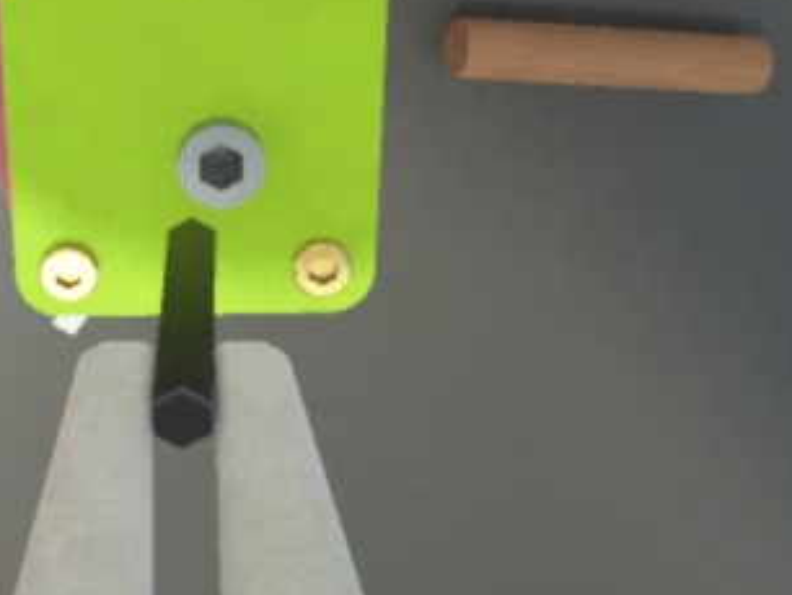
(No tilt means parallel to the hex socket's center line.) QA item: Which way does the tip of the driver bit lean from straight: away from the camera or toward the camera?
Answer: The tip leans 3° away from the camera.
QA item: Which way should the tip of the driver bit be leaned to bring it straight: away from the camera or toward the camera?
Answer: The tip should be leaned 3° toward the camera.
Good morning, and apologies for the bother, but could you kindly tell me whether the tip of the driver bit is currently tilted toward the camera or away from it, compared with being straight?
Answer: Away
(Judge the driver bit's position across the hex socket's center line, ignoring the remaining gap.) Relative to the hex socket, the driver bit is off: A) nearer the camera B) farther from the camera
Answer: A
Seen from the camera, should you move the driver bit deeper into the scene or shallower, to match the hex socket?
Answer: Deeper
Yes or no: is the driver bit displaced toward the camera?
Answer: Yes
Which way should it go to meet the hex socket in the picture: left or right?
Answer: Right
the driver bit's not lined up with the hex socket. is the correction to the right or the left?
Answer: to the right
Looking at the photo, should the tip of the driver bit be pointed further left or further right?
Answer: It should be pointed further left.
